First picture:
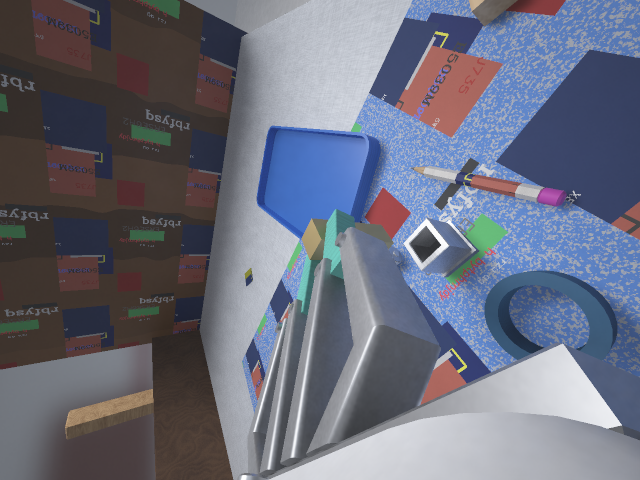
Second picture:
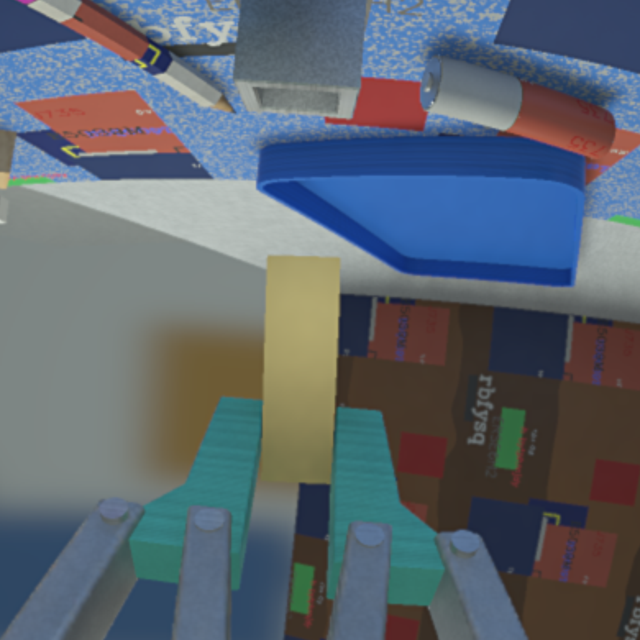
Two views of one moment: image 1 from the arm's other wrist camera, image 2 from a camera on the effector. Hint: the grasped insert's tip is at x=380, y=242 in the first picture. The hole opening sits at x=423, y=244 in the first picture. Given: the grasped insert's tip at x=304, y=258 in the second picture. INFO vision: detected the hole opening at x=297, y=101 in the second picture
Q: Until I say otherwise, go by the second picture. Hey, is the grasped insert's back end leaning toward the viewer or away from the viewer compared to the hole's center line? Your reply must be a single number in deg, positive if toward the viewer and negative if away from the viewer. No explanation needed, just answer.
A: 4.3
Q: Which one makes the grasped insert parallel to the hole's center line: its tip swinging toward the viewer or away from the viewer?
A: Toward
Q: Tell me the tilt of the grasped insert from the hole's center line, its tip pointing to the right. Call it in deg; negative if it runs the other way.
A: -3.0
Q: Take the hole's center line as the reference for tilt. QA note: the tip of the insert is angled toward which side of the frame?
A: Left
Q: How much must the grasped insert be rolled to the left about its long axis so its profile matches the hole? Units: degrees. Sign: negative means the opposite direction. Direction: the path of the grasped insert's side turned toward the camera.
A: -0.1
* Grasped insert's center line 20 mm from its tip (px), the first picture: x=351, y=241
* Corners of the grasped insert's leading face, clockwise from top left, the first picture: x=381, y=224, x=394, y=242, x=379, y=260, x=368, y=241
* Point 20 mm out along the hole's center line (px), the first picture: x=400, y=240
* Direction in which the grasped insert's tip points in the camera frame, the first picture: [0.86, 0.04, 0.51]
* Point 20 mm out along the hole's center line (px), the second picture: x=289, y=196
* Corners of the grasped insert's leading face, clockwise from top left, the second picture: x=267, y=254, x=340, y=257, x=337, y=262, x=271, y=260
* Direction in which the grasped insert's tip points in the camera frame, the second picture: [0.03, -0.98, -0.20]
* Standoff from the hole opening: 0.032 m
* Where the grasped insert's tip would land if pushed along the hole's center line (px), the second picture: x=317, y=102
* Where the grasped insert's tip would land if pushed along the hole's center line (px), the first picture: x=419, y=249
